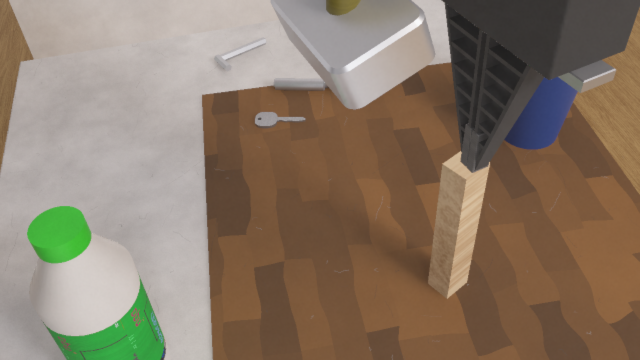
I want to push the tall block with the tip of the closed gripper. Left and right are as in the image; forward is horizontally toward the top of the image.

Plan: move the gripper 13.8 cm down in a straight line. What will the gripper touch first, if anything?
The tall block
